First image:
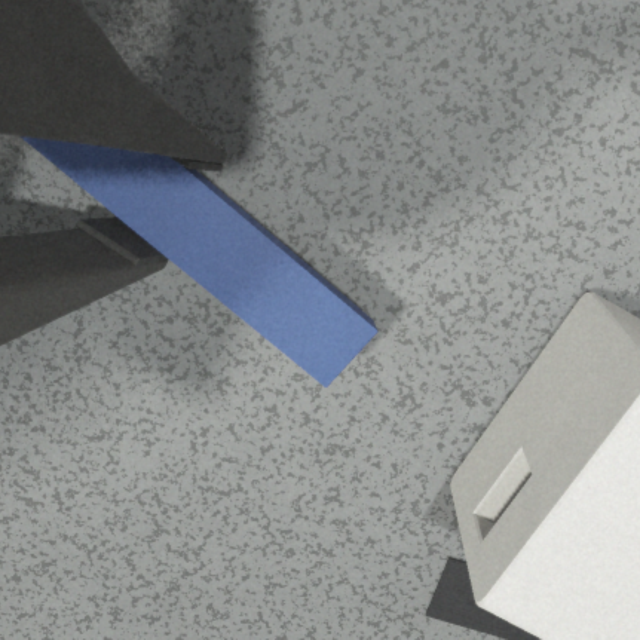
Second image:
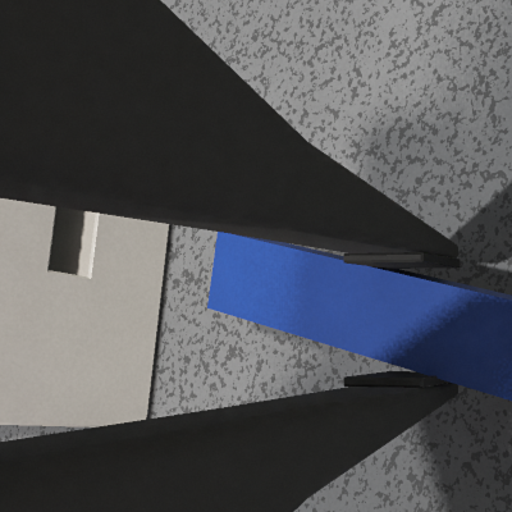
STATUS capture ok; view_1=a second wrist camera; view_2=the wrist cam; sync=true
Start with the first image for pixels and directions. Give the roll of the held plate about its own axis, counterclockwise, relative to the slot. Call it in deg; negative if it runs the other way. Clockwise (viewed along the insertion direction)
7

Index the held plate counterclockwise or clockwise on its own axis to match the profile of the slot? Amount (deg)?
Clockwise, 7°

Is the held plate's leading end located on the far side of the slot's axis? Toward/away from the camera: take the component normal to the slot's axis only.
Yes

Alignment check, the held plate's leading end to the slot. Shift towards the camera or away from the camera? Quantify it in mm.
Towards, 5 mm

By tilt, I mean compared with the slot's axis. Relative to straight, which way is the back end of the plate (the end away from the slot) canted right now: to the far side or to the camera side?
Camera side

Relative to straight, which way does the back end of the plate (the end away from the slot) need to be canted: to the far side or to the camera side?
Far side

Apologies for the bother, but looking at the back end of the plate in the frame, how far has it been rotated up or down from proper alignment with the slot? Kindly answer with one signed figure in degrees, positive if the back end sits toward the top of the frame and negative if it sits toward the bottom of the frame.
+10°

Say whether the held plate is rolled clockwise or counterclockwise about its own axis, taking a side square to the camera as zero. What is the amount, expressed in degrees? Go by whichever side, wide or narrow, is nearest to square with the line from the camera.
Clockwise, 12°

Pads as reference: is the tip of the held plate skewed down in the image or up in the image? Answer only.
Down
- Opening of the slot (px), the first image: (501, 494)
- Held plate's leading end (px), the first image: (350, 354)
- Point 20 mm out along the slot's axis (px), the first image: (414, 447)
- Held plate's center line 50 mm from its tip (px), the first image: (157, 192)
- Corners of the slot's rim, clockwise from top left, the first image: (520, 449), (530, 474), (481, 540), (474, 512)
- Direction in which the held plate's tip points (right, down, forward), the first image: [0.75, 0.65, 0.14]
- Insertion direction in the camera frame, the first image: [0.87, 0.49, 0.09]
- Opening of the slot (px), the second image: (74, 234)
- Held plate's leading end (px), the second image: (226, 270)
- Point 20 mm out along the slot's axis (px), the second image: (133, 229)
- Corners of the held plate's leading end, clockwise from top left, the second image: (217, 230), (246, 233), (236, 308), (206, 307)
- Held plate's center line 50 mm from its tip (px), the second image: (414, 320)
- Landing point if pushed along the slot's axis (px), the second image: (107, 274)
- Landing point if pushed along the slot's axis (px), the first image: (513, 443)

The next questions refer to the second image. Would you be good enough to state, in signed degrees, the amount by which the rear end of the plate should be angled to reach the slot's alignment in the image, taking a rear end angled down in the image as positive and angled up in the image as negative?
-11°

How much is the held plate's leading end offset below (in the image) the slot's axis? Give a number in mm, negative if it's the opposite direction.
9

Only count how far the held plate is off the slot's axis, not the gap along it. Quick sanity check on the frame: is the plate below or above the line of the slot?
Below
